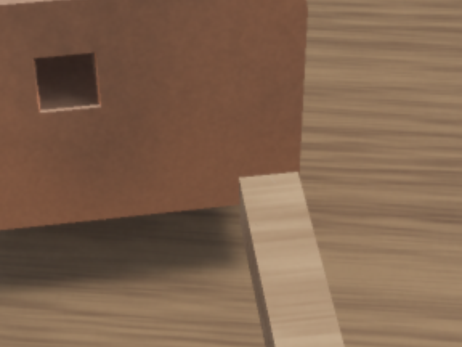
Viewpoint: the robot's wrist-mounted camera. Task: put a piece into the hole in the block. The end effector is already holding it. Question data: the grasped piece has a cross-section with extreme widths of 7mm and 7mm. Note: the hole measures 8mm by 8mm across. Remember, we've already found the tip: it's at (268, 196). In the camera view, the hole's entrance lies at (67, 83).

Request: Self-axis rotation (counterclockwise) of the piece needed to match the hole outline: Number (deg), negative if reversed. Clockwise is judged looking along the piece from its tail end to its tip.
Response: -1

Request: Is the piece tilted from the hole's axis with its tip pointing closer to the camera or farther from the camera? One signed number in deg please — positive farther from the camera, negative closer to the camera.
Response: 0

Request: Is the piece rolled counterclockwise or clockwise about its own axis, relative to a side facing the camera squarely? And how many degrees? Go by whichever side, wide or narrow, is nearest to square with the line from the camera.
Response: clockwise, 11°

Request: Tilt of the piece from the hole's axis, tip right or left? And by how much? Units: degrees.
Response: right, 2°

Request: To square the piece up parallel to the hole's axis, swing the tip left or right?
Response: left
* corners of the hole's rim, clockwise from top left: (33, 59), (94, 53), (99, 105), (40, 111)
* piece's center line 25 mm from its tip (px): (302, 341)
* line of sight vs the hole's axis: 33°
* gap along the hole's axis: 28.0 mm
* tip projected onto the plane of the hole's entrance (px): (230, 68)
